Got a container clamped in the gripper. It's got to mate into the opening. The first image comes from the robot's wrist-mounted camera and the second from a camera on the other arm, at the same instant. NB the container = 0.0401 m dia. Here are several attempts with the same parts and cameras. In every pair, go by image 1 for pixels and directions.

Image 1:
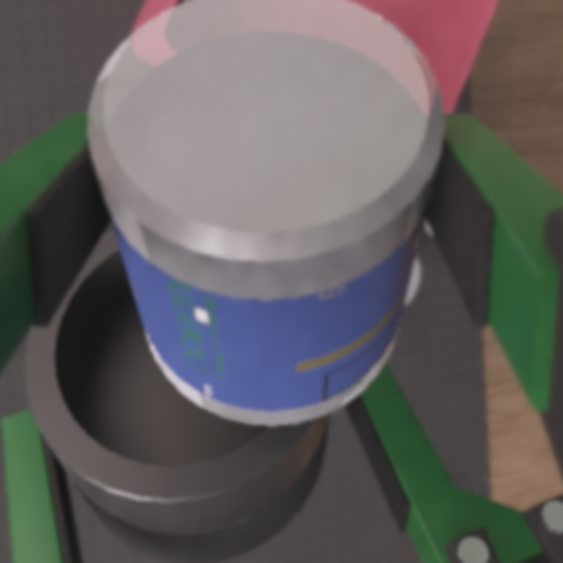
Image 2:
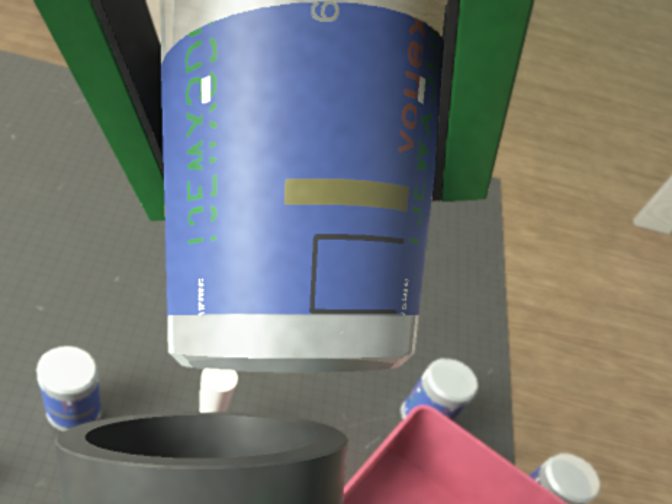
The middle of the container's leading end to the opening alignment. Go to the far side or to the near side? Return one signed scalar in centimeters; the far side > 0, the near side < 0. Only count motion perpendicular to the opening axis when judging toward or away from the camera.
0.3
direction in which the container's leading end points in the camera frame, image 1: [-0.01, 0.63, 0.78]

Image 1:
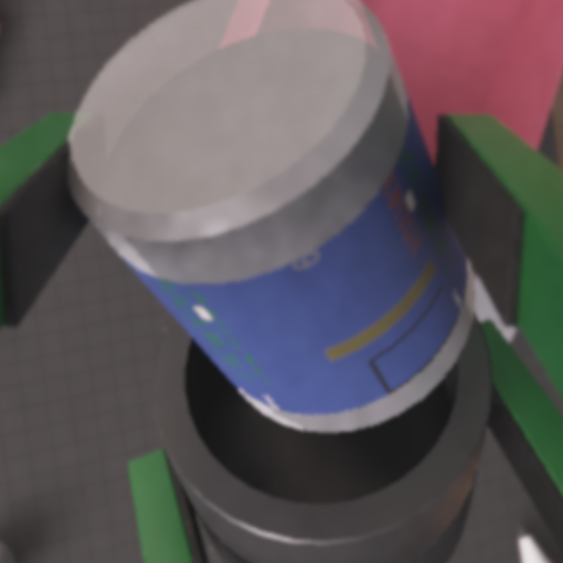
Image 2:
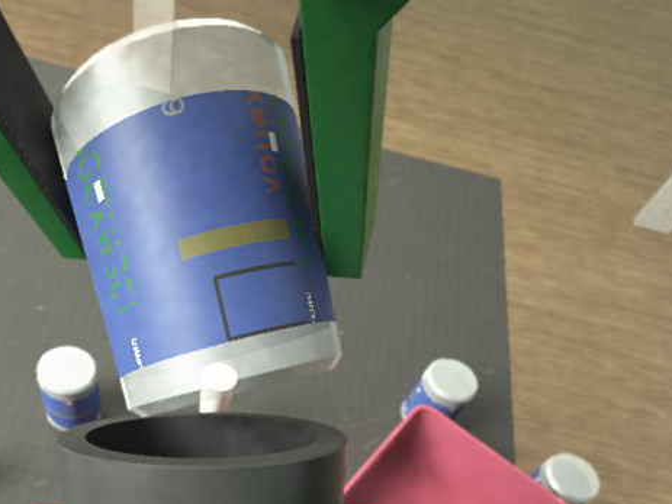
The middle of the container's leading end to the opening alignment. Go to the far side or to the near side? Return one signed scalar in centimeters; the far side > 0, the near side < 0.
-0.5
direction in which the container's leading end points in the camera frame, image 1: [0.34, 0.66, 0.67]

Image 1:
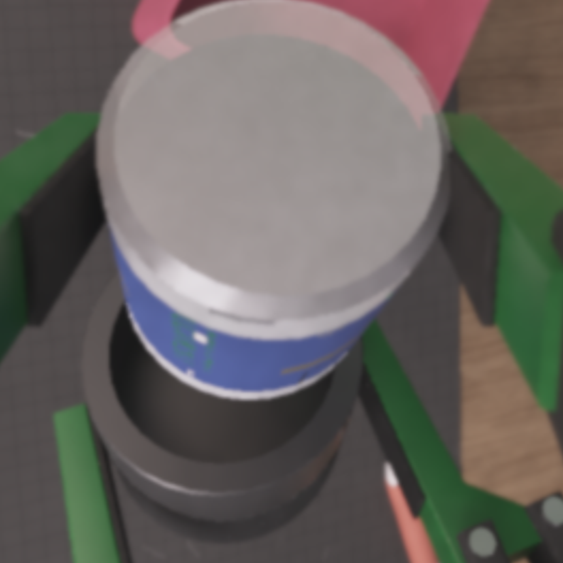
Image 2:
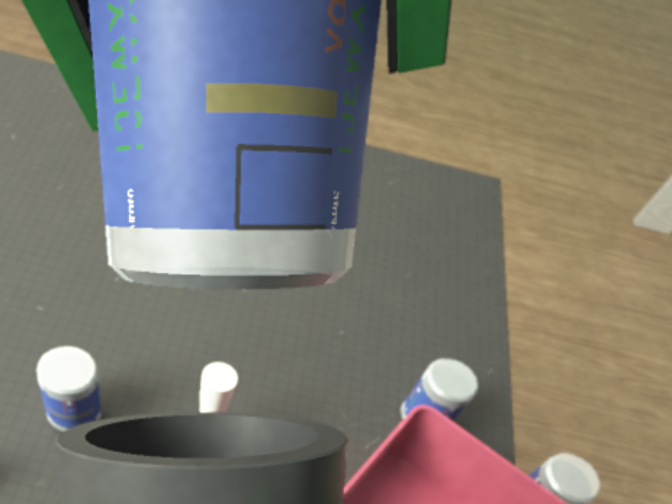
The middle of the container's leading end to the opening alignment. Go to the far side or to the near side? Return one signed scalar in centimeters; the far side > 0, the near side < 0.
-0.1
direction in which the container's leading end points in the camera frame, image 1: [-0.12, 0.46, 0.88]

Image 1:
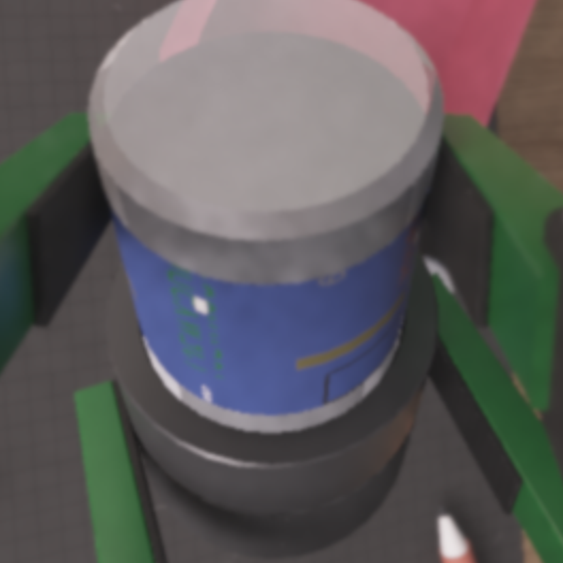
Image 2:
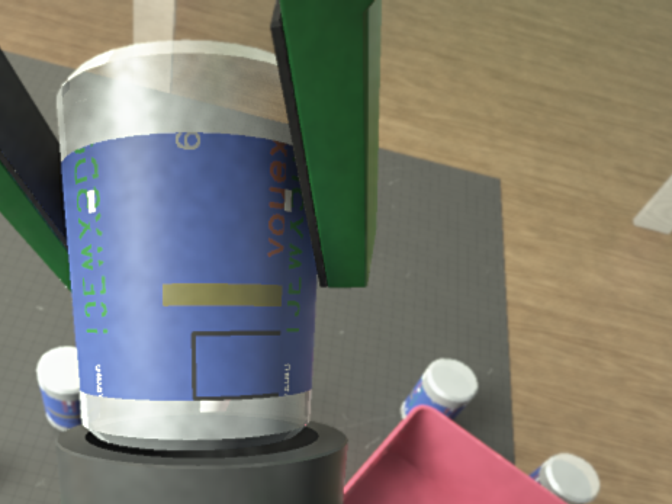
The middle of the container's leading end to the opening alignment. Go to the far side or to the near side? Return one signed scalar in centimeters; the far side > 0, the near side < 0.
0.3
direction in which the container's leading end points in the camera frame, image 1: [-0.01, 0.67, 0.74]
